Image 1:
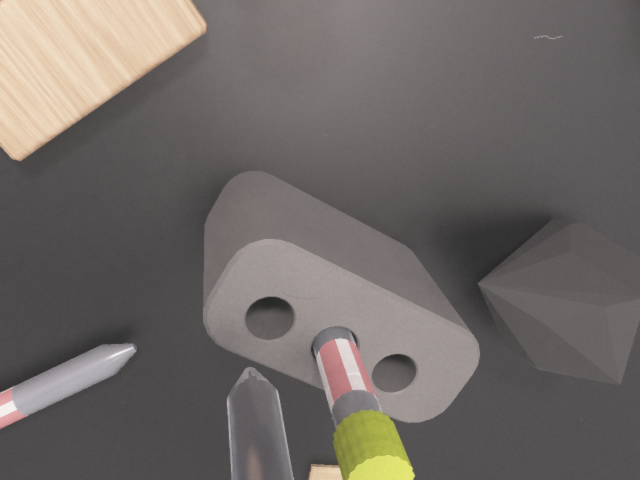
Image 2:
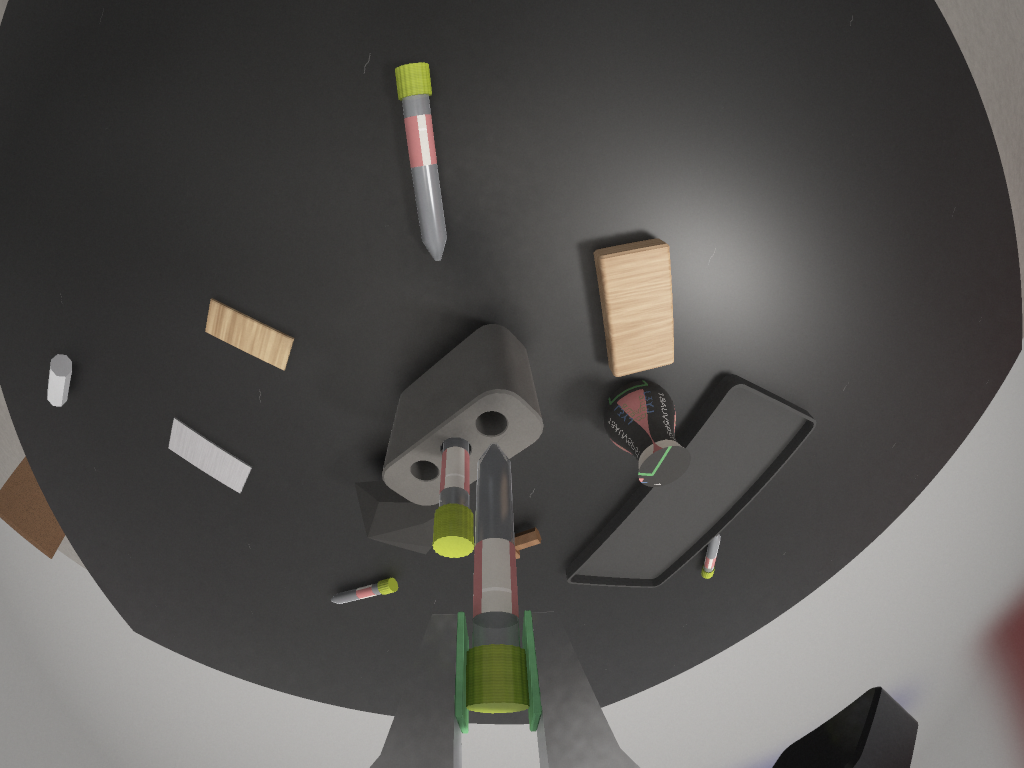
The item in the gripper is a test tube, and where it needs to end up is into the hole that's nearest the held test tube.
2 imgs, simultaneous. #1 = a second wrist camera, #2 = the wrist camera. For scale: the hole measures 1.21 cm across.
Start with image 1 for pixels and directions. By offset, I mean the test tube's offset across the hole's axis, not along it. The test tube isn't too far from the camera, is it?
Yes, it is.
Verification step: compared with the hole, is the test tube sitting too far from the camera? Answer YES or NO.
YES
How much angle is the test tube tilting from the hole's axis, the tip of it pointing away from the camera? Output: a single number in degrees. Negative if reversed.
-2
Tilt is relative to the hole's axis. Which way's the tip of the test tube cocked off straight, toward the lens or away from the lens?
Toward
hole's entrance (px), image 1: (270, 319)
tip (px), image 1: (249, 372)
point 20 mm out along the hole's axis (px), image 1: (278, 366)
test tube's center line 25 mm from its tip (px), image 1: (259, 456)
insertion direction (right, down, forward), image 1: [-0.16, -0.39, 0.91]
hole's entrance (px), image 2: (491, 424)
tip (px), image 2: (494, 444)
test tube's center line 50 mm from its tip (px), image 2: (495, 577)
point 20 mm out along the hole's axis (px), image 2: (493, 461)
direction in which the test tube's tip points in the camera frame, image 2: [-0.04, -0.55, 0.83]
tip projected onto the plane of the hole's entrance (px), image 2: (491, 411)
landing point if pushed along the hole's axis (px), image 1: (245, 327)
